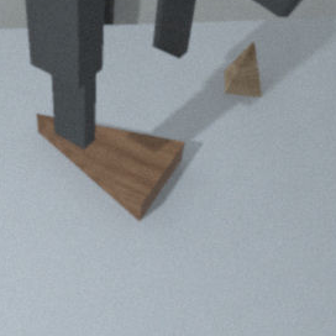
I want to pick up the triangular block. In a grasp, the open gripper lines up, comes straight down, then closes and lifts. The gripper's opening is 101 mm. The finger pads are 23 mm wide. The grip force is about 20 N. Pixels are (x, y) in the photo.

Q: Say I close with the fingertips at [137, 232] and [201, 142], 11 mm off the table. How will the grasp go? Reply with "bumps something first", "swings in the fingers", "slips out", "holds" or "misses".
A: holds
